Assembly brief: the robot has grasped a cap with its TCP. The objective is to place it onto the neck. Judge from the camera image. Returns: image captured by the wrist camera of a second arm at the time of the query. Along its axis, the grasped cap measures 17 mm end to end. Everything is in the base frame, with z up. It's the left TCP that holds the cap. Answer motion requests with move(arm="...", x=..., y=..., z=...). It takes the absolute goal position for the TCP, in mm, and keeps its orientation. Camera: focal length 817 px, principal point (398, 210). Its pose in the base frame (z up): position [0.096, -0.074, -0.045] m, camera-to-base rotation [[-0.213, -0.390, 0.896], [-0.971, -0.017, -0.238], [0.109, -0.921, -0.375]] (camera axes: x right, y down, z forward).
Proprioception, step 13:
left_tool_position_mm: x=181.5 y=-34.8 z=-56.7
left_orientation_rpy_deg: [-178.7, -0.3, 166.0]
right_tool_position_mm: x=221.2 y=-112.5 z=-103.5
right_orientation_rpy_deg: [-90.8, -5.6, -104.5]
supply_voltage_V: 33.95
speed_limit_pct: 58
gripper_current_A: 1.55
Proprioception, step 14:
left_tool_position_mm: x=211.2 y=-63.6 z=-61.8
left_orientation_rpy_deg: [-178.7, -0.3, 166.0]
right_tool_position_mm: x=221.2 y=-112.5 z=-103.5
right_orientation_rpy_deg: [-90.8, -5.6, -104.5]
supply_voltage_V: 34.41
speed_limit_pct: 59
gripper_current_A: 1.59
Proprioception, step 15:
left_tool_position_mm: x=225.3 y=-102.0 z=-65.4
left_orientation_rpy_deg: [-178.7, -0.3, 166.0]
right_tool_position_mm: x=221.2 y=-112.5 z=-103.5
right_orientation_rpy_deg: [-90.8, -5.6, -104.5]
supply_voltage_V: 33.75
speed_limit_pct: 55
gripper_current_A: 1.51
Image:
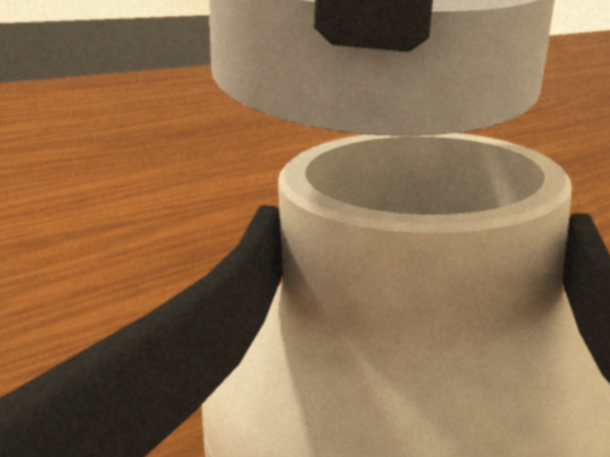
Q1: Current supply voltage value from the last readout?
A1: 33.75 V

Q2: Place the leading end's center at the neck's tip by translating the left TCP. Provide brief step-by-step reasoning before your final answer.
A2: Now at x=225.3 y=-102.0 z=-65.4
Move by x=-3.0 y=-9.2 z=-15.7
x: 225.3 - 3.0 = 222.3
y: -102.0 - 9.2 = -111.2
z: -65.4 - 15.7 = -81.1
Answer: move(arm="left", x=222.3, y=-111.2, z=-81.1)

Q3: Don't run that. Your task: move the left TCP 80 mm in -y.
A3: move(arm="left", x=225.3, y=-182.0, z=-65.4)

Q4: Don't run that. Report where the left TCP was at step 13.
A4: x=181.5 y=-34.8 z=-56.7
